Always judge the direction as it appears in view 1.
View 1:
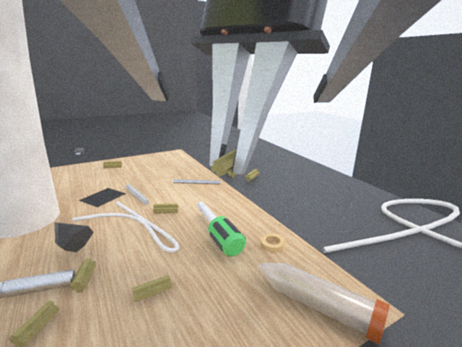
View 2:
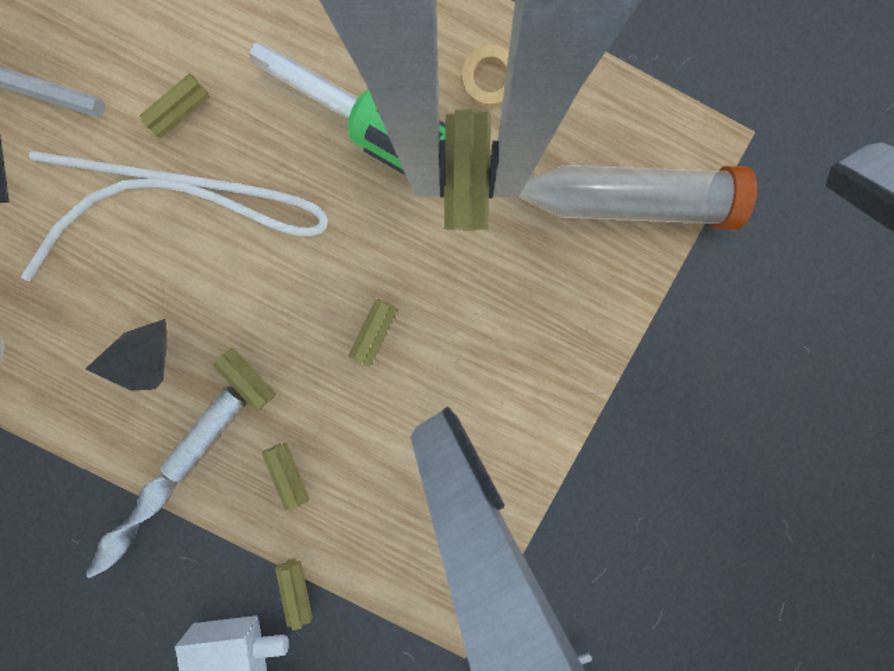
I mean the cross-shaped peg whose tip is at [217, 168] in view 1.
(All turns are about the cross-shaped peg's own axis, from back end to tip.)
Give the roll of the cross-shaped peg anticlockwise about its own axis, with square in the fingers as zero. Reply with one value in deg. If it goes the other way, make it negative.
15.3
